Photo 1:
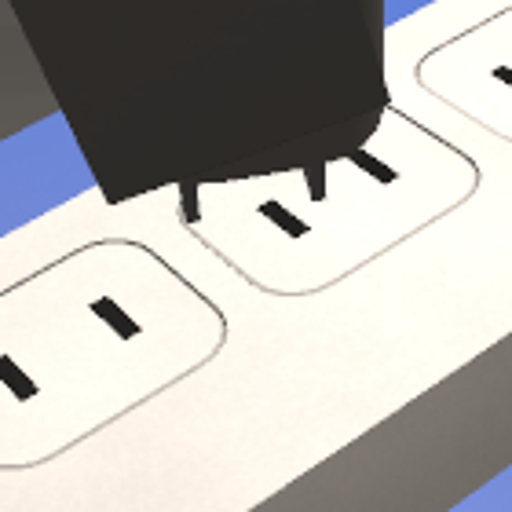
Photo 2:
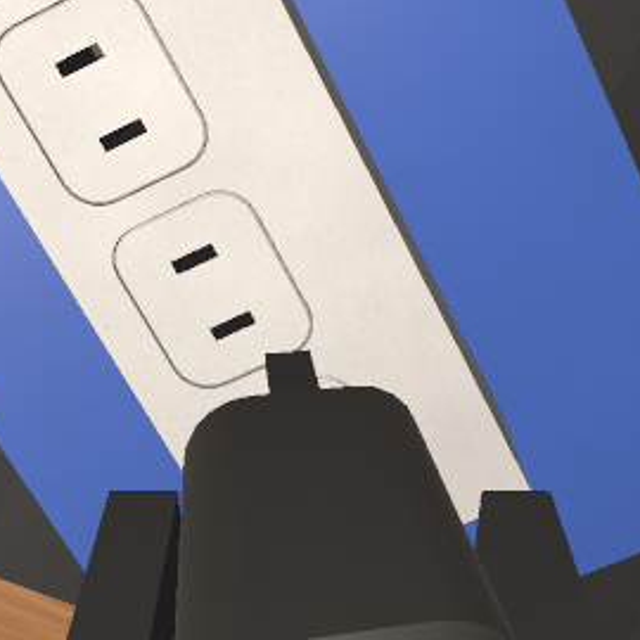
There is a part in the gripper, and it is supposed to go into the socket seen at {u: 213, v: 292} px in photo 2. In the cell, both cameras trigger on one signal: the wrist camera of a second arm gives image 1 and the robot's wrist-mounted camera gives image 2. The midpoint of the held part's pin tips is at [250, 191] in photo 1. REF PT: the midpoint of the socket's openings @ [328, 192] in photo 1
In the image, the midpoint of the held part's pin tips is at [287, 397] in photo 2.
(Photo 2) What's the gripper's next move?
Swing the part's rear end 8° left and 4° away from the camera, pivoting on its tip. Turn it 26° counterclockwise, as seen from its rear end. Move the part 13.3 mm left and 7.1 mm towards the camera. Then push it straight in.
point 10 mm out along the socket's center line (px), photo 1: [318, 120]
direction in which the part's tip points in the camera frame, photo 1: [-0.07, 0.74, 0.67]
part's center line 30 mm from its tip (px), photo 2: [321, 579]
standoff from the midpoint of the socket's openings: 12.2 mm
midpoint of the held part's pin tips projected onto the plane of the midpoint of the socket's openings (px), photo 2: [290, 346]
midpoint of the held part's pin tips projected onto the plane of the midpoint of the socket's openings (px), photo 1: [266, 280]
